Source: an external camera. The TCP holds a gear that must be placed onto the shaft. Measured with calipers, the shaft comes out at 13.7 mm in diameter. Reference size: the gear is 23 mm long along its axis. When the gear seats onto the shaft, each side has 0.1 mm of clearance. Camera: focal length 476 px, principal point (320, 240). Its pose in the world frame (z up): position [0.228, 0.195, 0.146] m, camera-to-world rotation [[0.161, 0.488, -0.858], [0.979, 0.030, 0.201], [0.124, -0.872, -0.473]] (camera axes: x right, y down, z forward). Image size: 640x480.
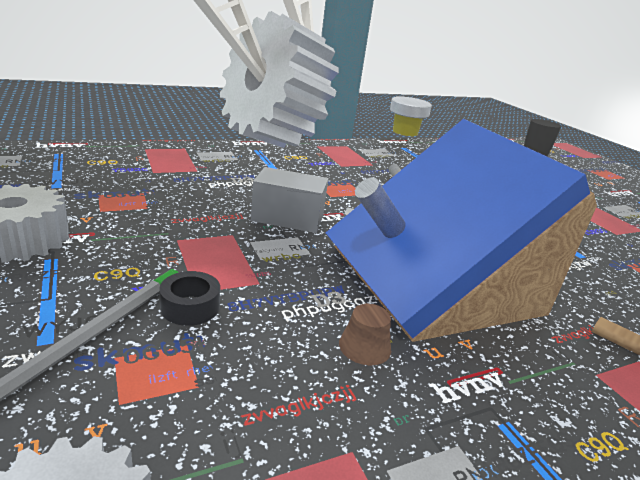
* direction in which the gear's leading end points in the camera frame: [0.70, 0.11, 0.71]
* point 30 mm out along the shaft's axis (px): (337, 145)
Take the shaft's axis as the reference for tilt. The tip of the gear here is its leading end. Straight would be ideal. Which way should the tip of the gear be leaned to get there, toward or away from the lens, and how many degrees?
Toward the lens, 20°
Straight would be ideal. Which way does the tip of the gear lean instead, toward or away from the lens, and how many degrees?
Away from the lens, 20°
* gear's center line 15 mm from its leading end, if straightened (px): (276, 63)
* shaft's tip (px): (366, 187)
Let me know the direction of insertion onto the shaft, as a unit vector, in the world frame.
[-0.15, 0.64, -0.75]
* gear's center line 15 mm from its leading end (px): (269, 80)
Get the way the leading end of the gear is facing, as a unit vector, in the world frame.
[-0.45, 0.83, -0.34]
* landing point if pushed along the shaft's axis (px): (361, 187)
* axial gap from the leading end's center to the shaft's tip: 62.2 mm
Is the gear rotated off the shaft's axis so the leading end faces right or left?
right
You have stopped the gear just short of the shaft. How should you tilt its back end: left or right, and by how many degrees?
Right, 24°
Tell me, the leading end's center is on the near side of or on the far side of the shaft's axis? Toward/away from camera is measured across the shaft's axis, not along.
far side
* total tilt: 31 degrees
